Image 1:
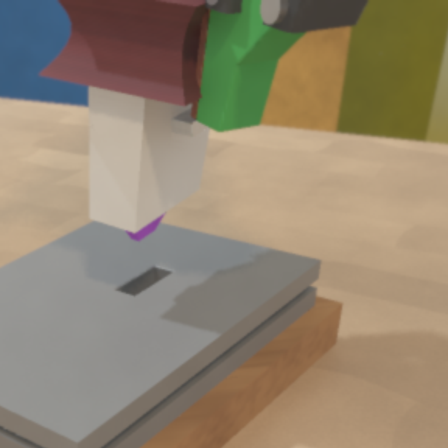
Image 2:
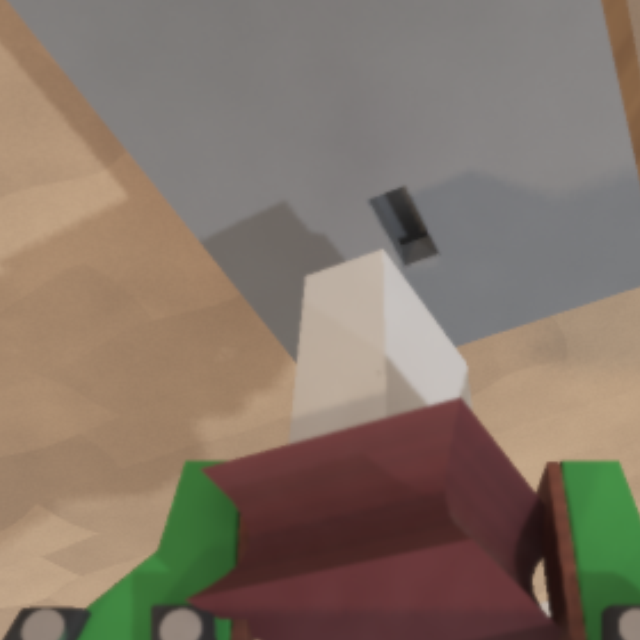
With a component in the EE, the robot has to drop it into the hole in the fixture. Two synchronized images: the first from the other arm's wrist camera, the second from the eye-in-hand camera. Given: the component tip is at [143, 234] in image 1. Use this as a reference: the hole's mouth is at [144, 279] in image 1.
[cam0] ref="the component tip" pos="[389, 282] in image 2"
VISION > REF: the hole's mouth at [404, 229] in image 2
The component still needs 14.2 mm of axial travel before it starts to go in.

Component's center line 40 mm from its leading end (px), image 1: [160, 52]
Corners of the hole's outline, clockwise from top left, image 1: [114, 289], [154, 265], [173, 270], [134, 295]
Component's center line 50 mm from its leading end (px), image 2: [399, 603]
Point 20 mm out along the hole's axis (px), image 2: [422, 322]
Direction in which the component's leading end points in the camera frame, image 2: [0.00, -0.81, 0.59]
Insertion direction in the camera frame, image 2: [-0.10, -0.78, 0.62]
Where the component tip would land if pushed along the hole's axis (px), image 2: [379, 217]
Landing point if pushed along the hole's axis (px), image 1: [143, 289]
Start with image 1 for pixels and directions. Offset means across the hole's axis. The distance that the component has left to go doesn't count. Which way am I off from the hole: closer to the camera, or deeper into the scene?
Closer to the camera.
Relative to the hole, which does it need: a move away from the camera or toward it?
away
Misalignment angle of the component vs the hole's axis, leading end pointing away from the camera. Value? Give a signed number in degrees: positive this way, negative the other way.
4
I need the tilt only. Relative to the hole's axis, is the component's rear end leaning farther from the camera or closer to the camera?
Closer
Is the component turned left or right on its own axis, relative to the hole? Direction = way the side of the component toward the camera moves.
Right
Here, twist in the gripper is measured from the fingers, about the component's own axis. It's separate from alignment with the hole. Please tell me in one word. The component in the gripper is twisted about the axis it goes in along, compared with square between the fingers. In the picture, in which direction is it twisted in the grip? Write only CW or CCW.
CCW
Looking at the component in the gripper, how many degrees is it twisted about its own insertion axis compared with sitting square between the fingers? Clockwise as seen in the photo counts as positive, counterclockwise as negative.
-28°
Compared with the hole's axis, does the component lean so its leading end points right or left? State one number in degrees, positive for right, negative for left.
-5
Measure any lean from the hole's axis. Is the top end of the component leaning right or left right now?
Right
